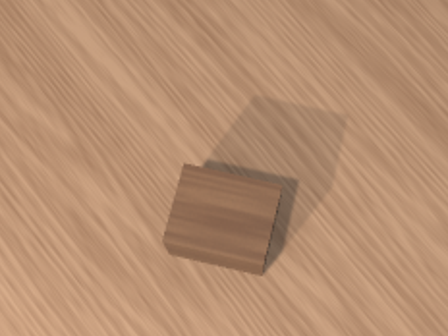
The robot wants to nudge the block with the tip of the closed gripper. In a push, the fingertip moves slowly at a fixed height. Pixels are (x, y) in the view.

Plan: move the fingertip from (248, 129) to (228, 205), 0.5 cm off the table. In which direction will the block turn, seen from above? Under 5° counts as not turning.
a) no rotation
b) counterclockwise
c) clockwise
a
